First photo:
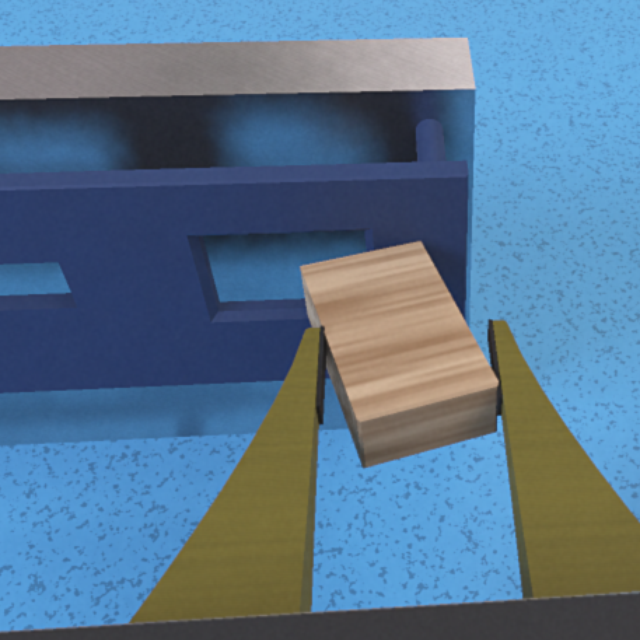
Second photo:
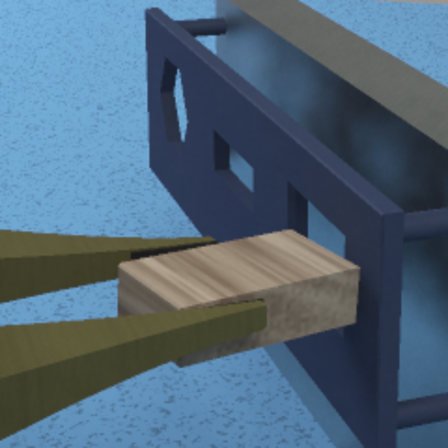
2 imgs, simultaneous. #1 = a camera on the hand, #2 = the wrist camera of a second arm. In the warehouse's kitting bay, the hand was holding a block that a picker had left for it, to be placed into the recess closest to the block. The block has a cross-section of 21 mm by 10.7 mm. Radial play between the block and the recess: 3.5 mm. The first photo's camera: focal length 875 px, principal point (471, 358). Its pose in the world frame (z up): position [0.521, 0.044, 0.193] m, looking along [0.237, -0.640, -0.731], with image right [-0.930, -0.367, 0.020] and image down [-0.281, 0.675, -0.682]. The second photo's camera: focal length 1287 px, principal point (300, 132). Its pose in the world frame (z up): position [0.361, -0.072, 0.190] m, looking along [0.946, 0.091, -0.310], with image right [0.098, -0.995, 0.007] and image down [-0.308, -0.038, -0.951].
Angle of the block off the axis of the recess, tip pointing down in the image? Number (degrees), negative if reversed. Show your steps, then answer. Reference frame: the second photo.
Tip at (323, 274)
30 mm back along its center line: (184, 306)
If it were straight, that would be at (165, 297)
The difference has a component of 10.3 px down in the image
At about 5.8 px/mm, that's 10.3 / 5.8 = 1.8 mm
Its back end leans asin(1.8 / 30) = 3° that way, so its tip points up in the image
Answer: -3

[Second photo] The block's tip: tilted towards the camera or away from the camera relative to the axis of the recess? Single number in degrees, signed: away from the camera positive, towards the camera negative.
16

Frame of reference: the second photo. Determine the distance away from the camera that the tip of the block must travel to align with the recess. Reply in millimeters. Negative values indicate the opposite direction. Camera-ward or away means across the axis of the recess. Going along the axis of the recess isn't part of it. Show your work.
The second photo: tip at (323, 274), recess at (314, 256)
The first photo: tip at (363, 277), recess at (288, 277)
Let g be the gap along the axis, d the offset away from the second photo's camera, and s the offset downward in the second photo
s ≈ 3.7 mm
In the second photo it looks -1.3 mm out along the axis: 0.94 g + 0.33 d = -1.3
In the first photo it looks 12.6 mm across the axis (right is positive): -0.8 d + 0.6 s = 12.6
Solving: g = 3.2 mm, d = -13.0 mm
Answer: 13.0
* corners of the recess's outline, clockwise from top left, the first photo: (197, 241), (364, 235), (371, 310), (217, 316)
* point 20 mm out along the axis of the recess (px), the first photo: (280, 360)
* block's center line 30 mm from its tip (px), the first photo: (415, 393)
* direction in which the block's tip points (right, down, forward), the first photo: [-0.35, -0.65, 0.68]
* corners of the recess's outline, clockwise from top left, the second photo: (289, 189), (341, 240), (340, 328), (289, 269)
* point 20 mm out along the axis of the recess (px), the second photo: (215, 270)
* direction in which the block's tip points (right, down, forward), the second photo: [0.81, -0.12, 0.58]
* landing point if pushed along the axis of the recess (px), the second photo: (340, 271)
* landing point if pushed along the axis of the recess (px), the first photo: (363, 264)

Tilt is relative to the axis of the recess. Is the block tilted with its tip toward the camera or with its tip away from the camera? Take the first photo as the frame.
It's tilted 6° with its tip away from the camera.

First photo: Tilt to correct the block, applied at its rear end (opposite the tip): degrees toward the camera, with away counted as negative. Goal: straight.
-6°
